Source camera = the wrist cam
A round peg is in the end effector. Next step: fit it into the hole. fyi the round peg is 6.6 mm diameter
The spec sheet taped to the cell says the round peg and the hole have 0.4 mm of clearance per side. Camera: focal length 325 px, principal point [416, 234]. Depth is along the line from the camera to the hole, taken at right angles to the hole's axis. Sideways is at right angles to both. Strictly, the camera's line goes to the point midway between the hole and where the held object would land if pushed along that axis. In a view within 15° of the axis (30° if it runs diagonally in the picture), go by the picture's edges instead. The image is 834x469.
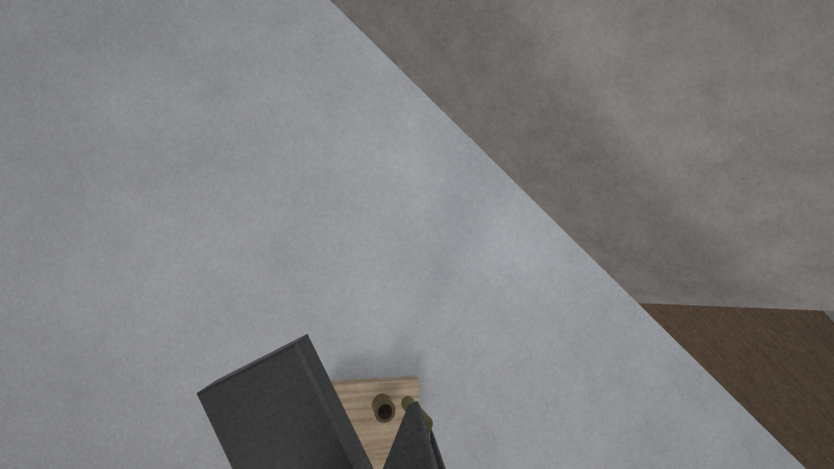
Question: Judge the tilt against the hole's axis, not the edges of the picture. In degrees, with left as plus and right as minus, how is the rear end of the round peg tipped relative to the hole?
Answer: -2°
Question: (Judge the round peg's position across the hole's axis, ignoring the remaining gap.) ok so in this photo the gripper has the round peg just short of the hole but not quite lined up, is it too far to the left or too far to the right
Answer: too far to the right
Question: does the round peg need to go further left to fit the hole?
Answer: yes
